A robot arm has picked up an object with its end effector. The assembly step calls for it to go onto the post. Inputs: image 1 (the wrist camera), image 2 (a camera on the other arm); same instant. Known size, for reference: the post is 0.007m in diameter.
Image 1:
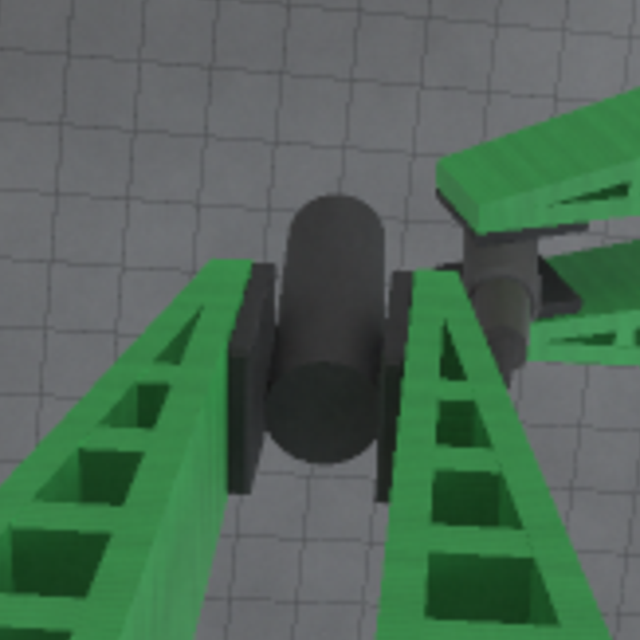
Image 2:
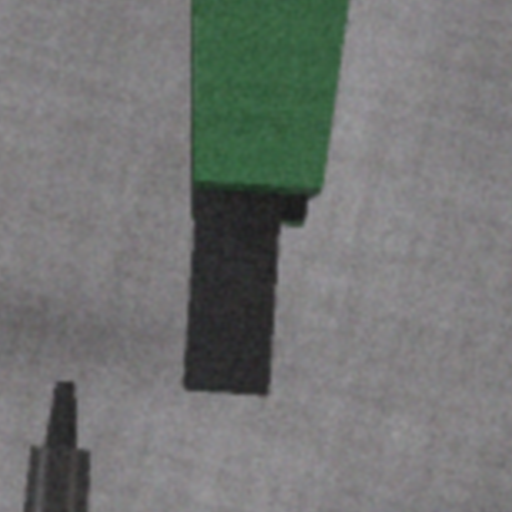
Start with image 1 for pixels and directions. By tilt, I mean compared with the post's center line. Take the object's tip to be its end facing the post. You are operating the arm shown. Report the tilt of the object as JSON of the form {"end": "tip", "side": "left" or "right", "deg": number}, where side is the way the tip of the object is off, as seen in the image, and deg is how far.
{"end": "tip", "side": "left", "deg": 3.6}

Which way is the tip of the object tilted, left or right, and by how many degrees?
Left, 3.6 degrees

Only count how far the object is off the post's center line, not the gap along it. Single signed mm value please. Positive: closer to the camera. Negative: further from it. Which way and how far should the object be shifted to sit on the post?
-16.5

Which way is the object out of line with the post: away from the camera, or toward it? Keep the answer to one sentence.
It is out of line toward the camera.

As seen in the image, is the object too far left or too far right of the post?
Too far left

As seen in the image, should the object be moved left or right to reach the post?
Right

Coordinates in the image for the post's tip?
(501, 383)

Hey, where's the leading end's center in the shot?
(336, 237)

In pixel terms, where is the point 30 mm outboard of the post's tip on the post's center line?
(502, 565)

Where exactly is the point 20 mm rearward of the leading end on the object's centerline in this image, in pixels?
(329, 337)

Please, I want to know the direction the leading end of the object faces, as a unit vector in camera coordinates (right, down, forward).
[-0.03, -0.34, 0.94]

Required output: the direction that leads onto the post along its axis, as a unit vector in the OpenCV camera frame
[0.03, -0.34, 0.94]

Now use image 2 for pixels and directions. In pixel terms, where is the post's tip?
(65, 382)

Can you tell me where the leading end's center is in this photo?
(225, 393)

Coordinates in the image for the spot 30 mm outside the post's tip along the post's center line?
(86, 97)

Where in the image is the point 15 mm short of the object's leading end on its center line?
(234, 264)

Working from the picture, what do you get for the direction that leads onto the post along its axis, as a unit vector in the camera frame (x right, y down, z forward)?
[-0.07, 0.99, -0.08]

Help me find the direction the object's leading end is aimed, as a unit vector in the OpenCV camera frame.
[-0.07, 1.00, -0.01]

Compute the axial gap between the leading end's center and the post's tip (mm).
1.3

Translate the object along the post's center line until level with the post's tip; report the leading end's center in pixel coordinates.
(225, 404)

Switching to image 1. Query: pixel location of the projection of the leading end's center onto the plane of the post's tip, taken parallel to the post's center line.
(338, 231)

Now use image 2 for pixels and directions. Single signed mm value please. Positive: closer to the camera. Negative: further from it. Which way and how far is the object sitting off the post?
-17.9
